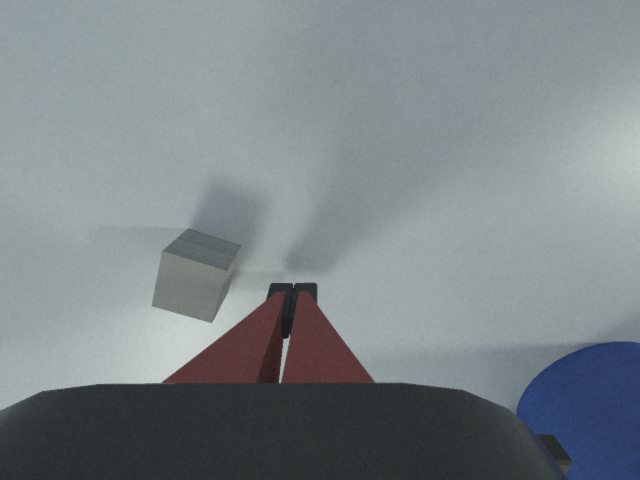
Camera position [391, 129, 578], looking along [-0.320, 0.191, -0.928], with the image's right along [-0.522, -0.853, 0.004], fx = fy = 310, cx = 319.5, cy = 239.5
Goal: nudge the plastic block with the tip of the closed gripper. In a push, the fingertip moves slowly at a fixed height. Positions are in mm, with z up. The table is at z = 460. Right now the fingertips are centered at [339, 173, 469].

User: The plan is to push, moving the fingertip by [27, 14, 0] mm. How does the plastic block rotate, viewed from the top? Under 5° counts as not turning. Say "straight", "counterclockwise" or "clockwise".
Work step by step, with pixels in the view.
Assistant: The push goes from [294, 291] to [226, 257].
In the view, it goes mostly left.
The center of mass is at [199, 273].
The push's line passes above the center of mass.
Pushing left, above the center of mass, turns it counterclockwise.
Answer: counterclockwise

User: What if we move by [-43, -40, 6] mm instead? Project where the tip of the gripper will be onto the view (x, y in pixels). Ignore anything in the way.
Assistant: [434, 332]

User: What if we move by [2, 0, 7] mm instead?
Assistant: [289, 297]

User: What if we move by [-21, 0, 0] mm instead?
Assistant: [320, 327]
